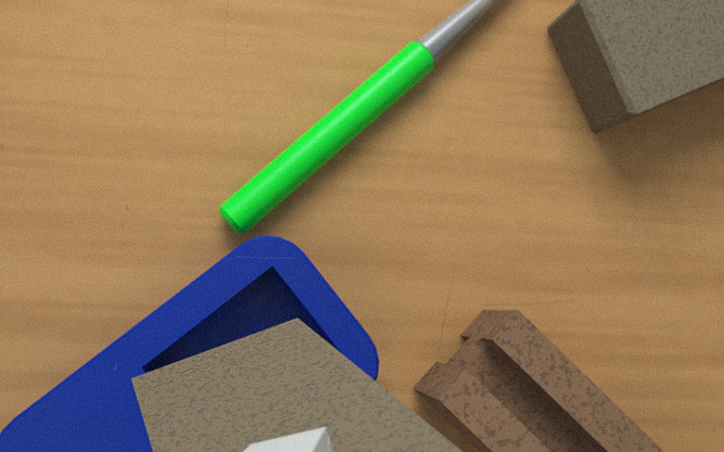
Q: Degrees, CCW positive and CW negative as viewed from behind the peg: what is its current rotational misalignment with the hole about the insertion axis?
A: -20°
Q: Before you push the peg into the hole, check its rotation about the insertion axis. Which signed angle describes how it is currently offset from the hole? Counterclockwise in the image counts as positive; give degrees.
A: -20°
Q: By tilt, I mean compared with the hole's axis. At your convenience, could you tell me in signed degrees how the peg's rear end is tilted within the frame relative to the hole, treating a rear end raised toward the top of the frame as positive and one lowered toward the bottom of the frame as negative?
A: -12°
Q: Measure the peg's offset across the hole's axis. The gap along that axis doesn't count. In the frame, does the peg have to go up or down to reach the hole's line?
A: It has to go up in the frame.
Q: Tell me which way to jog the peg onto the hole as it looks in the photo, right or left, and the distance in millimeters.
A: Right, 2.6 millimeters
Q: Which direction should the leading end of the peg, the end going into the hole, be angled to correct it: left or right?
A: right
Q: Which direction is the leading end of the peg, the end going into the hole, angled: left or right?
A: left
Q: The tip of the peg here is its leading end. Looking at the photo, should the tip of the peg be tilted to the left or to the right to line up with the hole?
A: To the right.
